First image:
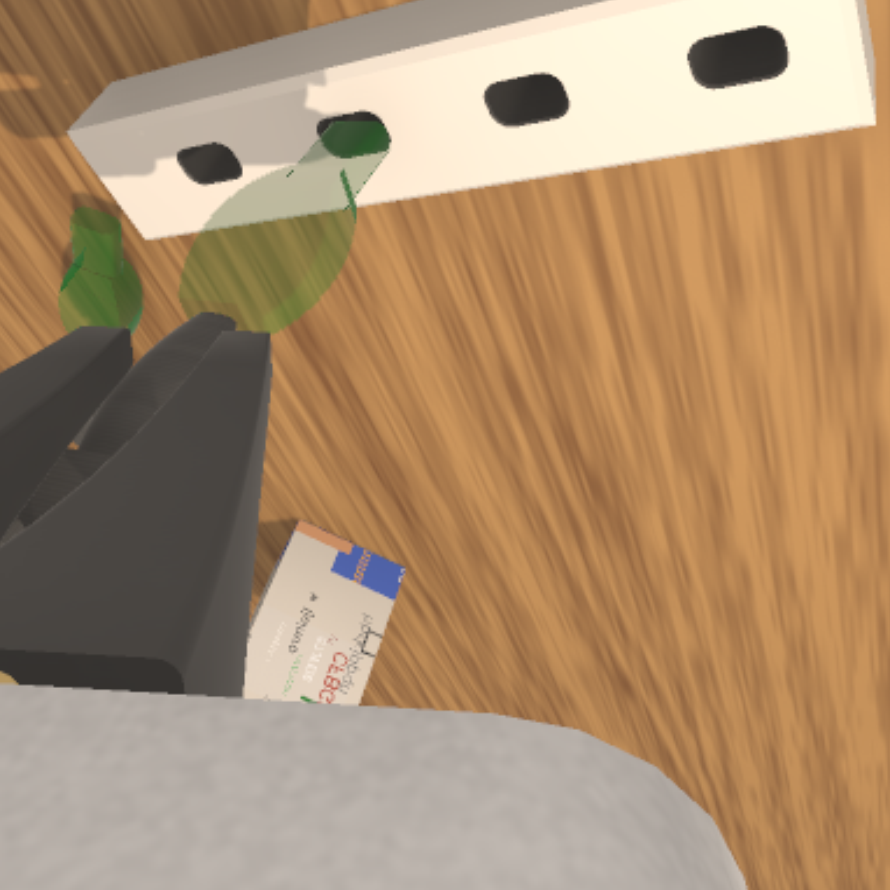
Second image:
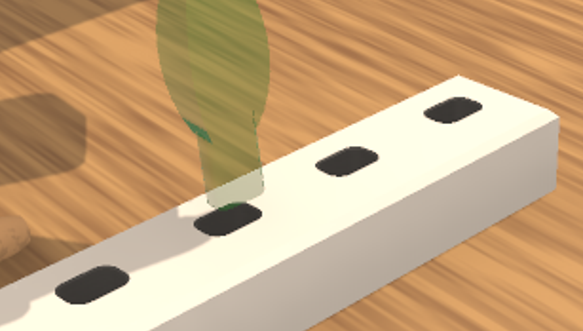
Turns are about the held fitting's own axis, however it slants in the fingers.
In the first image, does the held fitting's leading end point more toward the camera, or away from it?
Away
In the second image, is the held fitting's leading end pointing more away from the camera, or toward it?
Away
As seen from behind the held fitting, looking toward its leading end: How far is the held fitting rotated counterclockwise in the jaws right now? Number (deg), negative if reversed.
13
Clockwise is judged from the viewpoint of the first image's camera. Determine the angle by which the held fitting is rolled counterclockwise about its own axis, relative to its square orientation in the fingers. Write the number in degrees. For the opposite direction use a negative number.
13
